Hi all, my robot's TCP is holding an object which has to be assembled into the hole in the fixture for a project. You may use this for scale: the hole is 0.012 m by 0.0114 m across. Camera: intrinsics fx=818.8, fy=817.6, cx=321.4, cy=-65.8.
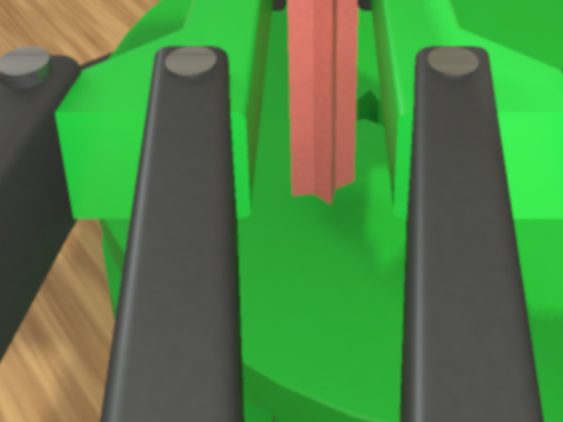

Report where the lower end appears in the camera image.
[320, 183]

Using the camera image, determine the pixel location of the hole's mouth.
[367, 108]

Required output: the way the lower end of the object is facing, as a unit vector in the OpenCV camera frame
[0.00, 0.90, 0.43]

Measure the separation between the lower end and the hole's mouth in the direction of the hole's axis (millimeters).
2.4 mm

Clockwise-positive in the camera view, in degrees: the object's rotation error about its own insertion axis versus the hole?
9.2°

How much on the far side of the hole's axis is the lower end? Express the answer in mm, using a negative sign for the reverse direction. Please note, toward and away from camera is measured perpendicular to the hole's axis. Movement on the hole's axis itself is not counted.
-24.4

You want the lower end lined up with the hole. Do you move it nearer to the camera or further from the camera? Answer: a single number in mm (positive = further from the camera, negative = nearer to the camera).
+24.4

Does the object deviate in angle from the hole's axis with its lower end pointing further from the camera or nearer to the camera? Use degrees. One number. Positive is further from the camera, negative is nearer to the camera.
0.0
